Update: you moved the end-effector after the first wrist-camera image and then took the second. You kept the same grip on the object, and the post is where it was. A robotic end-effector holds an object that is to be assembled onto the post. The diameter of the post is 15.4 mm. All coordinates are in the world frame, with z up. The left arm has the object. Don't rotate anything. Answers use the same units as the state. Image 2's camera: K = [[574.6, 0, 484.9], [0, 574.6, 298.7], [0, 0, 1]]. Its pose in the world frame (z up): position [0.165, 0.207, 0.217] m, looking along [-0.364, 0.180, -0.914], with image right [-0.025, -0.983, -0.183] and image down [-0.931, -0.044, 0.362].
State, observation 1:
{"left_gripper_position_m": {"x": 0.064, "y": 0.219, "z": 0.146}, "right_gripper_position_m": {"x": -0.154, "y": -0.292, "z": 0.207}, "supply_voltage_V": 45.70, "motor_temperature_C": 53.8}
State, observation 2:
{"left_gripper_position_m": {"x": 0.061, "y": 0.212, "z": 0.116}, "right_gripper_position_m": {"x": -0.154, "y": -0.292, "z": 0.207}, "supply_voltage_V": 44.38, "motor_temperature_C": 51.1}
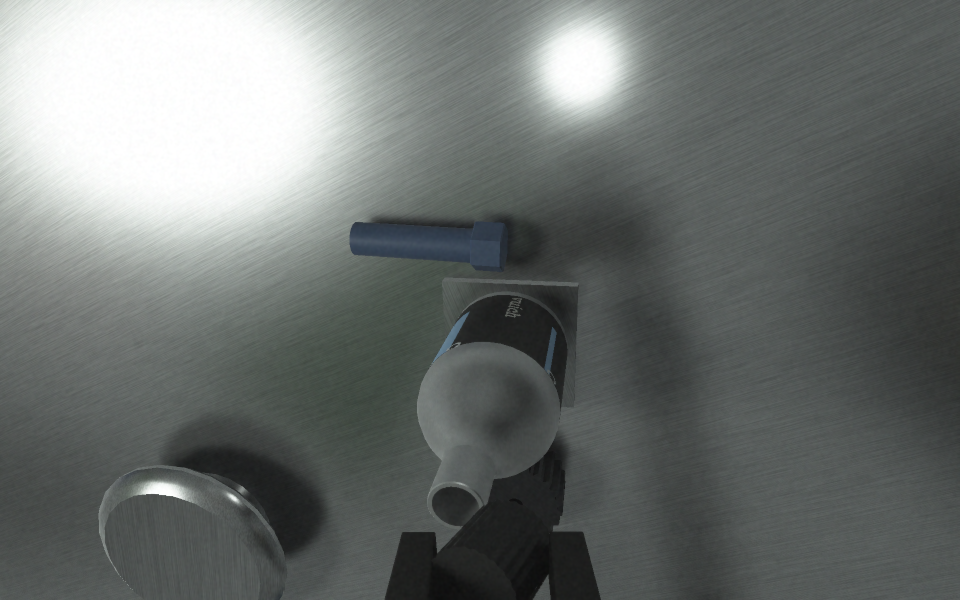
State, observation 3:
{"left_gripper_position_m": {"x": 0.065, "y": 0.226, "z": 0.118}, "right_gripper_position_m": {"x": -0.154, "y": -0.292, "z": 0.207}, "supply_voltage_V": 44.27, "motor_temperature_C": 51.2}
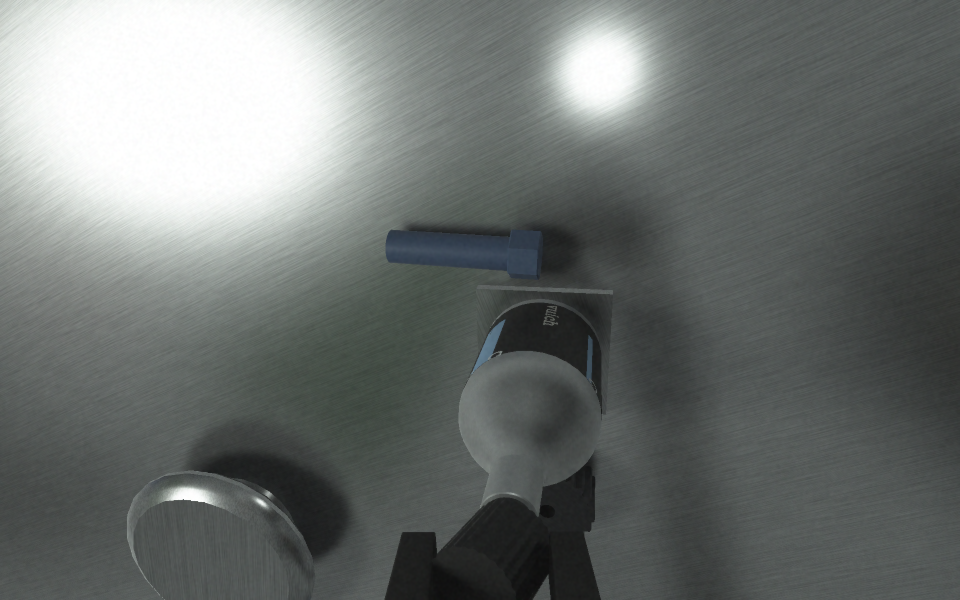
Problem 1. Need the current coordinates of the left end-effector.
{"x": 0.065, "y": 0.226, "z": 0.118}
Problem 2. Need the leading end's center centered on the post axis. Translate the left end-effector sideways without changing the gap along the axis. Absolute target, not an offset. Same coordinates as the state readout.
{"x": 0.061, "y": 0.229, "z": 0.118}
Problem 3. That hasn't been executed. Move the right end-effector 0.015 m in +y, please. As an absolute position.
{"x": -0.154, "y": -0.277, "z": 0.207}
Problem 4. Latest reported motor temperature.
51.2 C
